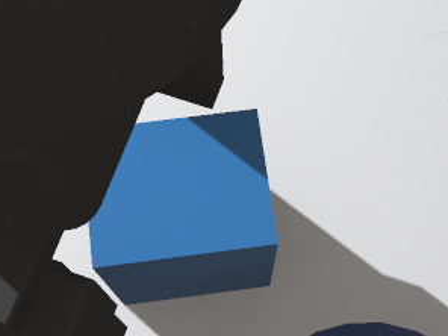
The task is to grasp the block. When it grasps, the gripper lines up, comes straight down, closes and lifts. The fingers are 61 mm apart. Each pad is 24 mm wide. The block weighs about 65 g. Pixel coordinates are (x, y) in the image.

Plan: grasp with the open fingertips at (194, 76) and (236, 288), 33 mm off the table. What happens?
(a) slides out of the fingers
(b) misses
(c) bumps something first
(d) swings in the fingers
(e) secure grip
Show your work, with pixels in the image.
Way in: clear.
The fingers overlap it by 12 mm from their tips.
Width at the pads: 35 mm
Once gripped, the pads press on it head-on.
Weight: about 65 g
Center of mass: (184, 215), 11 mm horizontally from the middle of where it's gripped
The pads can hold that.
Answer: e
